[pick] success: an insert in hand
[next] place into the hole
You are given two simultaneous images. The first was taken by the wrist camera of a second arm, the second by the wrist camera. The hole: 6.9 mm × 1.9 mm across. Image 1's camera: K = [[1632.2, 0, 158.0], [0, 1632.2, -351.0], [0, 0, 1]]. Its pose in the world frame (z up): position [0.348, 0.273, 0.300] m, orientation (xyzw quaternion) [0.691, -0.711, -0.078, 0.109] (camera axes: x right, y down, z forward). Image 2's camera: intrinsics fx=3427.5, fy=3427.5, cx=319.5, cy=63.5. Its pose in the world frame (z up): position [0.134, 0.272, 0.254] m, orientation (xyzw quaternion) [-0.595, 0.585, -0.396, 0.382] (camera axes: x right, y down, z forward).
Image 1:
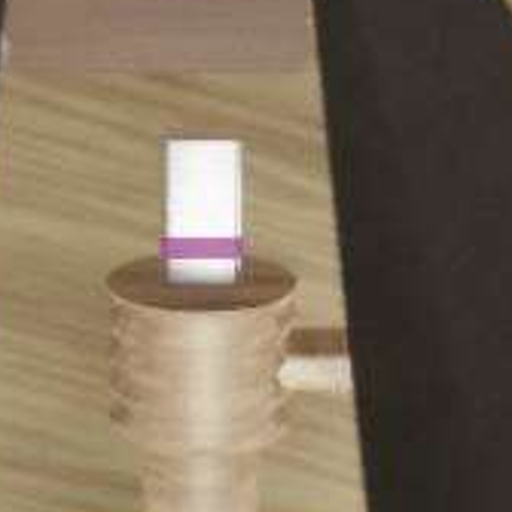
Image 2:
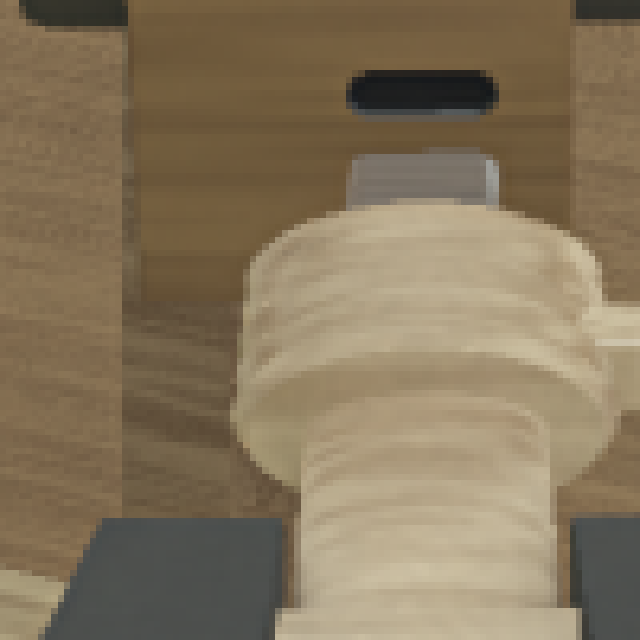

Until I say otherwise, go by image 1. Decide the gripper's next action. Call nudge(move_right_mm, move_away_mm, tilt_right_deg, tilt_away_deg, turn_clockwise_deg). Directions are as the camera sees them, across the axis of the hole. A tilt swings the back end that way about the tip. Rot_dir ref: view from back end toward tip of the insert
nudge(0.0, 0.0, 0, 0, 0)
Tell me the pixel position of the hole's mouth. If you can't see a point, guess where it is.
[203, 28]
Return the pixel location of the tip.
[202, 134]
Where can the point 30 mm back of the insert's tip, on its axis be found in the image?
[200, 463]
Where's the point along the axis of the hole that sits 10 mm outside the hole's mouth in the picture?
[202, 145]
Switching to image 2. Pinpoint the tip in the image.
[422, 167]
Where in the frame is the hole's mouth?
[421, 94]
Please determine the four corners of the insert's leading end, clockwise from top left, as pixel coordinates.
[351, 151], [493, 150], [494, 183], [351, 185]
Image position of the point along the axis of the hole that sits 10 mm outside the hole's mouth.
[422, 175]
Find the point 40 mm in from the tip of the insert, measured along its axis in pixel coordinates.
[427, 612]
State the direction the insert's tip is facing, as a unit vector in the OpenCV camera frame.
[0.02, -0.36, 0.93]
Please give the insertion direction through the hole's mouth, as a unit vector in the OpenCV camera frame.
[0.02, -0.36, 0.93]
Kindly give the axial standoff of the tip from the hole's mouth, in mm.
9.1 mm
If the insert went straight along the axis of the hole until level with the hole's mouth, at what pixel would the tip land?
[421, 94]
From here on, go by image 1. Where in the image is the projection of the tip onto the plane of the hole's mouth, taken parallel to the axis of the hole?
[203, 28]
